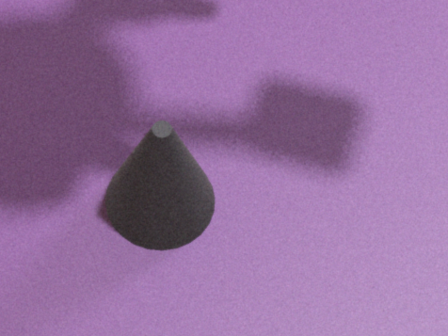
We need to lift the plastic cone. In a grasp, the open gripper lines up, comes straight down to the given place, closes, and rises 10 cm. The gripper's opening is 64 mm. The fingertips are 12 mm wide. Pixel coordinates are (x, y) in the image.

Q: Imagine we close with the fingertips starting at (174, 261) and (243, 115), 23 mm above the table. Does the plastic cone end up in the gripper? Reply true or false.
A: false
